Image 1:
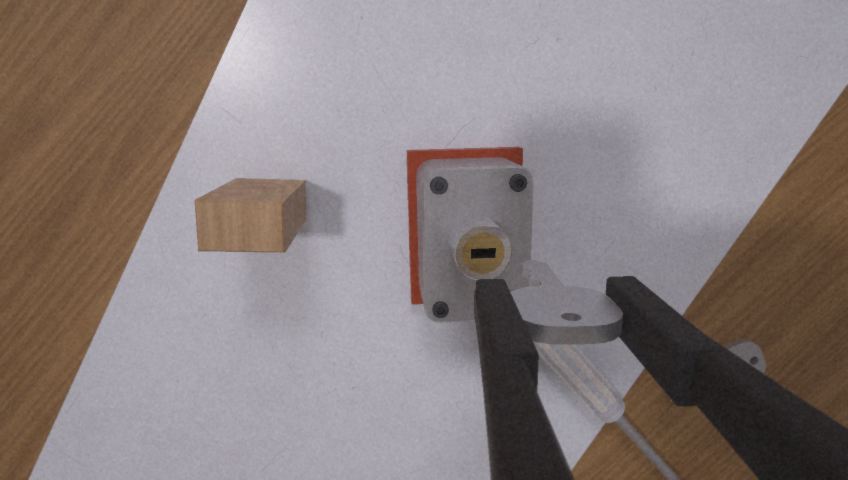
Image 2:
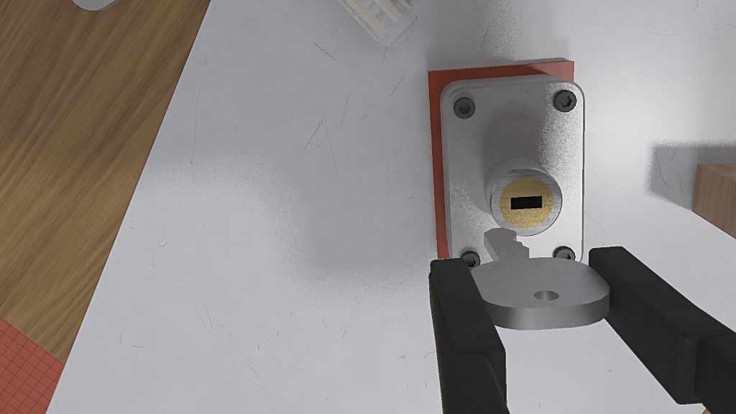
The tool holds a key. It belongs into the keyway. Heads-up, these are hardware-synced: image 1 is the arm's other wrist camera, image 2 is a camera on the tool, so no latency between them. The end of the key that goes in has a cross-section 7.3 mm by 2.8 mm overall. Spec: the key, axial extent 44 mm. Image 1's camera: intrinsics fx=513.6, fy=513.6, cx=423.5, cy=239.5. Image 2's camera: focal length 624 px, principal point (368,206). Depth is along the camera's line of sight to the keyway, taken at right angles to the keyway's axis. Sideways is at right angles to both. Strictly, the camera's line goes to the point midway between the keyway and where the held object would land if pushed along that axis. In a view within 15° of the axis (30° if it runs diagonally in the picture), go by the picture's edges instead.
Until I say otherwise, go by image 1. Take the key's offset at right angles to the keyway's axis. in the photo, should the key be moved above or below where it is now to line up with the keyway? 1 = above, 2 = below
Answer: 2
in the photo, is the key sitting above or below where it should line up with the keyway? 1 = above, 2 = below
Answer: 1
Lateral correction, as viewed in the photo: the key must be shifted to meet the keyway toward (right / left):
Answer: Left
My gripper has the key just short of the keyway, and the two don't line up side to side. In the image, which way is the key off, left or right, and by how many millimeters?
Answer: Right, 9.4 mm
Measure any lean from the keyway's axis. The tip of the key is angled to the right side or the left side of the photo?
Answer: It is angled to the right side.
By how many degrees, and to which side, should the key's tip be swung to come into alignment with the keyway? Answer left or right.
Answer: 4 degrees, left
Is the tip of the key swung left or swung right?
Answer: It's swung right.
